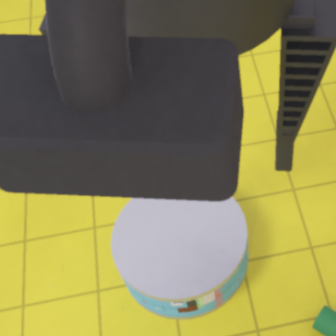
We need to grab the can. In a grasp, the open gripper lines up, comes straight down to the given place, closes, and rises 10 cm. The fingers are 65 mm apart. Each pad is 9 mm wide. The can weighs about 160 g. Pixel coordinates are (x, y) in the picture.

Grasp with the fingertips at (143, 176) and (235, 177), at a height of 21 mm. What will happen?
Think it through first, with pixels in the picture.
Way in: clear.
Between the pads: nothing. They close 6 mm to the side of it.
Answer: The fingers miss it, and close on air.
